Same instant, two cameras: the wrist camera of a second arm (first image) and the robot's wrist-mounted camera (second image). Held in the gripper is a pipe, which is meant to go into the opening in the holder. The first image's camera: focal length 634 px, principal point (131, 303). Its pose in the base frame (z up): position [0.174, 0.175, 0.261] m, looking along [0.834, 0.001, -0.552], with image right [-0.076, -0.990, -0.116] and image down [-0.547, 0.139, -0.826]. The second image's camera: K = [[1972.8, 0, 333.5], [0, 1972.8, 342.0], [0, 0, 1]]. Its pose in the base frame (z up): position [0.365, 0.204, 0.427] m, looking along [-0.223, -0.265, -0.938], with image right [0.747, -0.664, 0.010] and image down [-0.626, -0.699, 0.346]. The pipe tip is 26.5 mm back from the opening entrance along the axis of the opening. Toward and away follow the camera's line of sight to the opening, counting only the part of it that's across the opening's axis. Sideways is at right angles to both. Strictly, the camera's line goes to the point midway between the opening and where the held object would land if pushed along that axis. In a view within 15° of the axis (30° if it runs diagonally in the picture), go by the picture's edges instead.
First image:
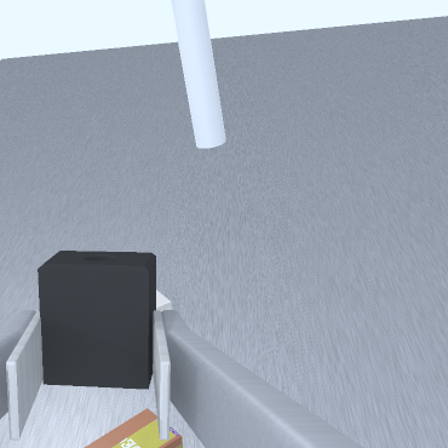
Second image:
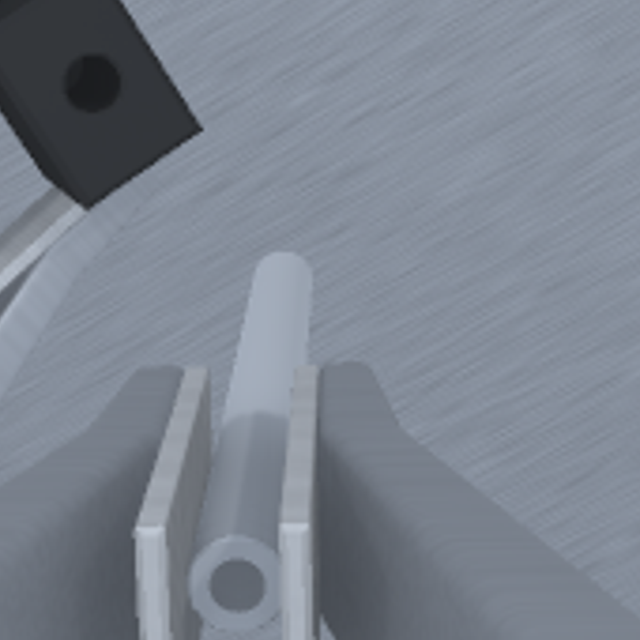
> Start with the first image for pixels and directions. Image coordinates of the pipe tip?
(211, 143)
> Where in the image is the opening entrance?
(99, 257)
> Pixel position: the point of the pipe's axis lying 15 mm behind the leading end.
(200, 76)
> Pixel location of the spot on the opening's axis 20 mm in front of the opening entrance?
(97, 172)
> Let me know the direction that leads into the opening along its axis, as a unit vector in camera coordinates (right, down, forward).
[0.01, 0.96, 0.27]
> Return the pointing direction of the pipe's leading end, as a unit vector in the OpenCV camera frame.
[0.22, 0.84, 0.49]
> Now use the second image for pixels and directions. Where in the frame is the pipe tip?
(283, 280)
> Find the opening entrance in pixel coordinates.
(93, 84)
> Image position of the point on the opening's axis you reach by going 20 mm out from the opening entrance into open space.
(130, 103)
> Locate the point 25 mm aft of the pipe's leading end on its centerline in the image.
(276, 327)
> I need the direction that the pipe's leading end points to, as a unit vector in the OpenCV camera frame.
[0.00, -0.23, 0.97]
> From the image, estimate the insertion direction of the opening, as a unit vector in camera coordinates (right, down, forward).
[-0.32, -0.23, 0.92]
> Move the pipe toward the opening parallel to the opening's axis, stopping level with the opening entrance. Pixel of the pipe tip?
(221, 239)
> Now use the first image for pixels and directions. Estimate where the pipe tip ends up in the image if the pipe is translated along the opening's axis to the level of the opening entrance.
(208, 257)
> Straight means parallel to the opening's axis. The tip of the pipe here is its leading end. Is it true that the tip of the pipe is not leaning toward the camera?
Yes
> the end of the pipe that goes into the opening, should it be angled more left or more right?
left
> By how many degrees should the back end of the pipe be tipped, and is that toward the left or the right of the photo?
12°, toward the right.
